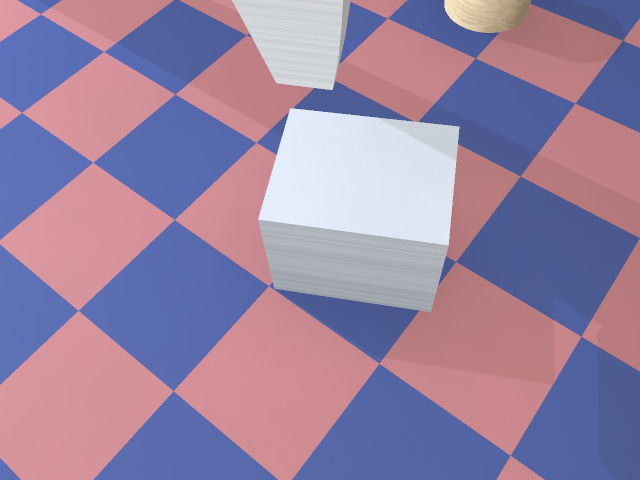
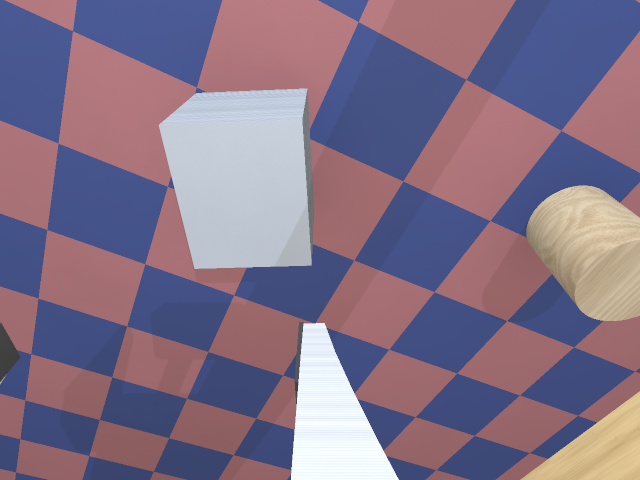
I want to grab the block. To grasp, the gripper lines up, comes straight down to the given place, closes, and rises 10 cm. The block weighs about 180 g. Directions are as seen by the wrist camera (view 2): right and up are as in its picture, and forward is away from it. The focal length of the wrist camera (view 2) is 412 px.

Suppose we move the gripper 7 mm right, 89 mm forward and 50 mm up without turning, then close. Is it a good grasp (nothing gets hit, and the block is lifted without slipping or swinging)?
Yes
